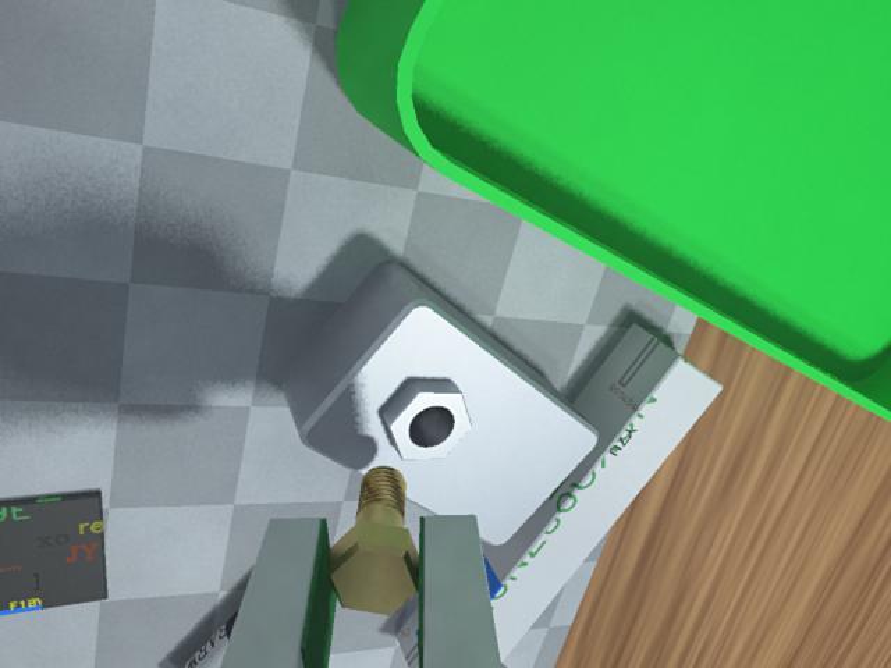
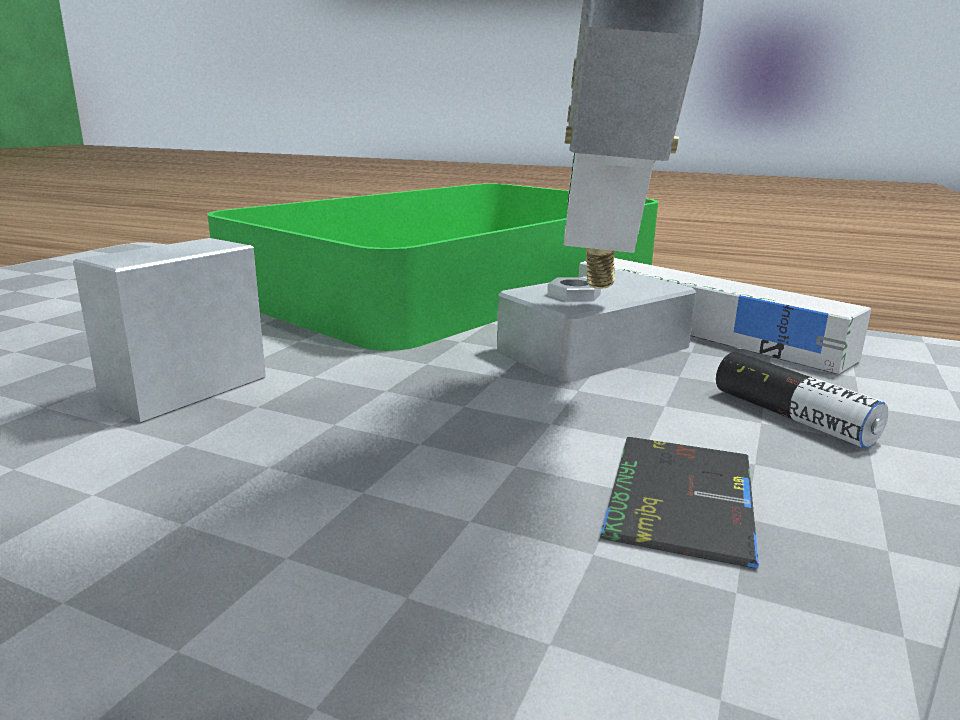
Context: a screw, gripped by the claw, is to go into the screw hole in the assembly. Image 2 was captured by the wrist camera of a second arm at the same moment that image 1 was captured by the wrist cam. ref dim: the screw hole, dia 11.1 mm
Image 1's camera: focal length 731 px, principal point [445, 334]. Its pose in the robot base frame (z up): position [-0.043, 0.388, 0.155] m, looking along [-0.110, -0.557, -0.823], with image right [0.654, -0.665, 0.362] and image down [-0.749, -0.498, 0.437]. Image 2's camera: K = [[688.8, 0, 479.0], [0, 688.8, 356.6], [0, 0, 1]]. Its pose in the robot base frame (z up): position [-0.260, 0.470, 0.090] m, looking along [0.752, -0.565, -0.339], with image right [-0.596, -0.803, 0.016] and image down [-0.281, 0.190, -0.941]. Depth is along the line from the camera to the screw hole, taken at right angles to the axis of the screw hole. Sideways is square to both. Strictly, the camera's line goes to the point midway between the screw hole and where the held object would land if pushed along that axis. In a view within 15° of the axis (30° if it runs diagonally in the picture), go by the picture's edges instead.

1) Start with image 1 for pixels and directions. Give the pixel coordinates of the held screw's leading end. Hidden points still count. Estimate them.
[383, 483]
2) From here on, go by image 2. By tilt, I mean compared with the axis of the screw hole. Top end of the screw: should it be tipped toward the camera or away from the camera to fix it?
away
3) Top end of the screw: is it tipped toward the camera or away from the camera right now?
toward
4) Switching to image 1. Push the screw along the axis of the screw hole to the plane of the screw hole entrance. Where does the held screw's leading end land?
[378, 473]
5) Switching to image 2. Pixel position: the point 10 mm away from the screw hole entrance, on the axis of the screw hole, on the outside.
[576, 256]
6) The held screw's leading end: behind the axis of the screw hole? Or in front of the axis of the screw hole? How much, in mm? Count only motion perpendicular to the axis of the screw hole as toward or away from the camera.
in front, 12.6 mm
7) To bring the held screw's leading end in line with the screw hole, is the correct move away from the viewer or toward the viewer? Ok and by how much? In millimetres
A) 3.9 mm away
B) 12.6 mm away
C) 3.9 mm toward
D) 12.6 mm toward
B
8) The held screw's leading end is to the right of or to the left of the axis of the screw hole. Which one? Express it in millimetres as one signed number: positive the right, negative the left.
9.3
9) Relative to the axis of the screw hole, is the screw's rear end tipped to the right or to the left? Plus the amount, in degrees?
left, 5 degrees
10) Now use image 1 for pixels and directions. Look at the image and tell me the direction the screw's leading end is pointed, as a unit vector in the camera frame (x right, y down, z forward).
[-0.02, -0.39, 0.92]
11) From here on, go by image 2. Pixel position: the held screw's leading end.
[600, 281]
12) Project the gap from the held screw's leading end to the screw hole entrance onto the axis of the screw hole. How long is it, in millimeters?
3.9 mm
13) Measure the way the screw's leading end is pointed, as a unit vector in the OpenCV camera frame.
[0.12, 0.77, 0.63]
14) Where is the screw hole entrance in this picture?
[574, 282]
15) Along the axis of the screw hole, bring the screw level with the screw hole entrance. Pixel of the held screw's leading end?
[599, 292]
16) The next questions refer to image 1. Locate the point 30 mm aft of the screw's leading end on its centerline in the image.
[373, 580]
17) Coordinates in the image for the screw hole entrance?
[431, 426]
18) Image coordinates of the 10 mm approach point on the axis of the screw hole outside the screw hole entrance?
[448, 452]
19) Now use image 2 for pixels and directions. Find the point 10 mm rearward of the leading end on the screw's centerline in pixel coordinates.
[600, 257]
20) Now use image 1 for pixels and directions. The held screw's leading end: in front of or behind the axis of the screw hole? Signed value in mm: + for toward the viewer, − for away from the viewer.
-3.9
